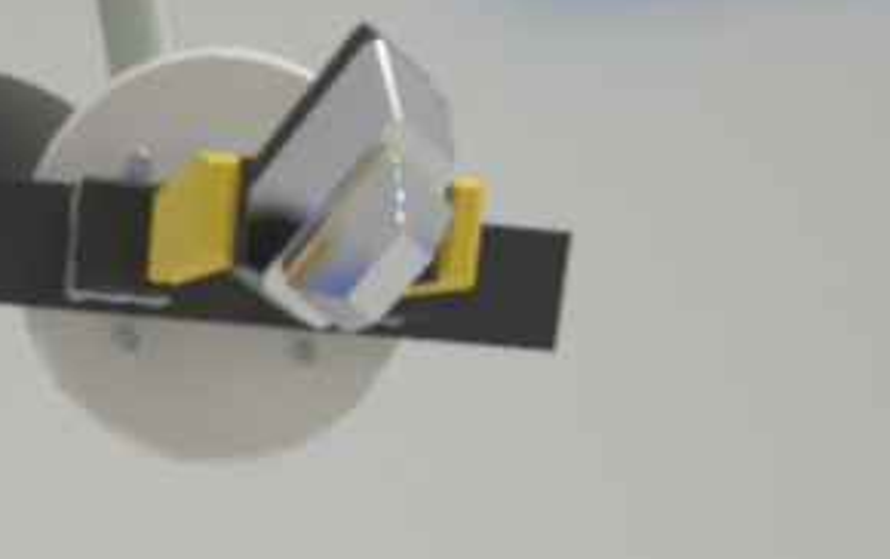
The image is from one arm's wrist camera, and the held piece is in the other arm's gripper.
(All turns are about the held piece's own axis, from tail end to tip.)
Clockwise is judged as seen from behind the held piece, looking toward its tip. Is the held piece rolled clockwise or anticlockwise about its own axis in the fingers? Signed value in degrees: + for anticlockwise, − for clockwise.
31

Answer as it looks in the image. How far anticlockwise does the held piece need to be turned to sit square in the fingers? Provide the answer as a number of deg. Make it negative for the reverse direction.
31
